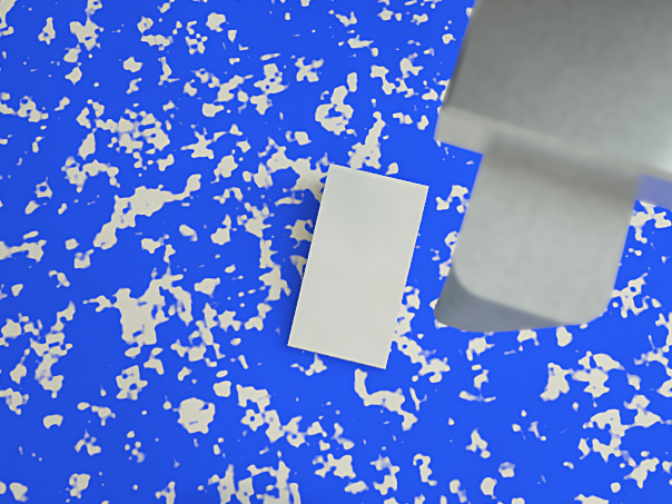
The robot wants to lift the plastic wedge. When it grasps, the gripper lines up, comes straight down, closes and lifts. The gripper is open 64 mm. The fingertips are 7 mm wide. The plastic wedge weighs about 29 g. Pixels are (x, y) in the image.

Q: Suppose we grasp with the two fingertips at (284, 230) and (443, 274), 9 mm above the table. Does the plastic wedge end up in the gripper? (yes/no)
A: yes
